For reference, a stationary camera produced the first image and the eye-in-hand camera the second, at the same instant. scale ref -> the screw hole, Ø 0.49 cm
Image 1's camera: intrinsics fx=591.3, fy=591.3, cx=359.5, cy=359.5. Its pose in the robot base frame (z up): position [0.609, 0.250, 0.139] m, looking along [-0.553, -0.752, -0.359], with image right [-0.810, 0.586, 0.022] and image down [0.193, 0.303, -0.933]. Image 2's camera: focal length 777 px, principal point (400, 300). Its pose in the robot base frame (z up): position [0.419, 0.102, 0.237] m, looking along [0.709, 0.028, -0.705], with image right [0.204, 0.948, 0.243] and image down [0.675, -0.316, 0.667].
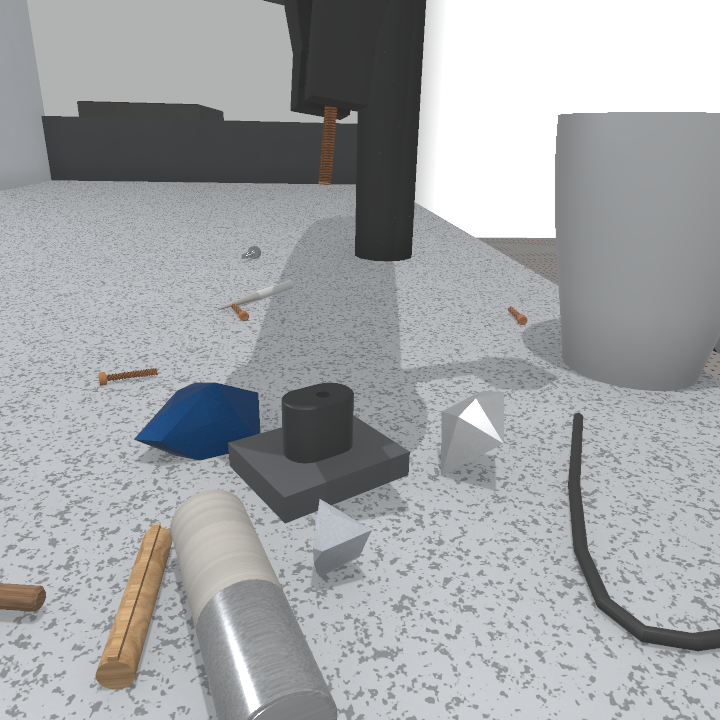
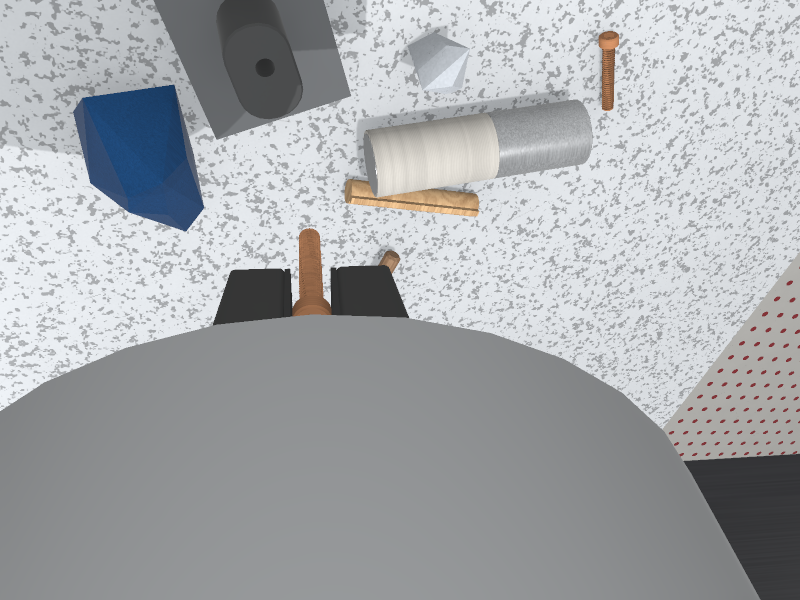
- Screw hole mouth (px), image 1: (323, 394)
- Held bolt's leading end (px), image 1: (324, 184)
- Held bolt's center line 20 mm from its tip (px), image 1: (330, 114)
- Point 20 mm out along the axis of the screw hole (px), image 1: (323, 339)
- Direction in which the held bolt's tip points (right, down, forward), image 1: [-0.10, 0.98, 0.19]
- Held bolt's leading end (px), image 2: (309, 236)
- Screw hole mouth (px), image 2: (265, 67)
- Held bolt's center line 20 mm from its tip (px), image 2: (311, 299)
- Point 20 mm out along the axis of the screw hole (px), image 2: (275, 107)
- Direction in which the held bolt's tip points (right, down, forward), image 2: [-0.11, -0.58, 0.81]
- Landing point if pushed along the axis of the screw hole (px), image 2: (264, 65)
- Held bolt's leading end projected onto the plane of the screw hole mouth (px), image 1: (324, 393)

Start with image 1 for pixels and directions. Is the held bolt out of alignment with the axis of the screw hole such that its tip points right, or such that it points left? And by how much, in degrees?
Left, 5°

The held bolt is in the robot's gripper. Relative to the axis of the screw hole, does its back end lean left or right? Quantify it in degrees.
Right, 5°

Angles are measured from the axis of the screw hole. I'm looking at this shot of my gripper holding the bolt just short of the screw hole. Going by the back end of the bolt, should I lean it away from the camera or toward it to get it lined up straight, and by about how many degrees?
Toward the camera, 10°

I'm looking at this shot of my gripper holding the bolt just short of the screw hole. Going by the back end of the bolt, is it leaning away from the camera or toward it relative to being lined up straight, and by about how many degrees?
Away from the camera, 10°

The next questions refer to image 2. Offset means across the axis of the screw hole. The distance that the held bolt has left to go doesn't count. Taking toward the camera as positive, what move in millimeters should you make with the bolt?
-1 mm
